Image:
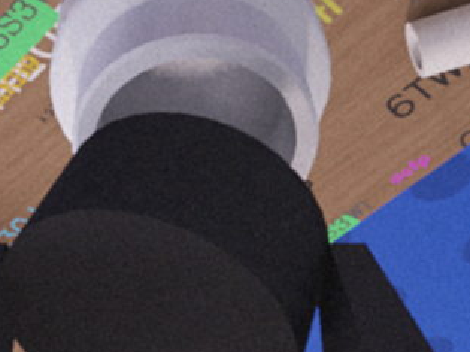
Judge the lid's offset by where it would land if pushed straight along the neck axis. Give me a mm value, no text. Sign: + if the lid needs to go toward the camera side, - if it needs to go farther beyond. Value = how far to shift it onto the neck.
7.7

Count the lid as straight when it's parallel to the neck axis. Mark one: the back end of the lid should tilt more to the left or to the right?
right

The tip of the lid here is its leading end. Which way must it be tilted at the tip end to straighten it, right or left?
left

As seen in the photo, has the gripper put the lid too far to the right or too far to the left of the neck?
It has put it too far to the left.
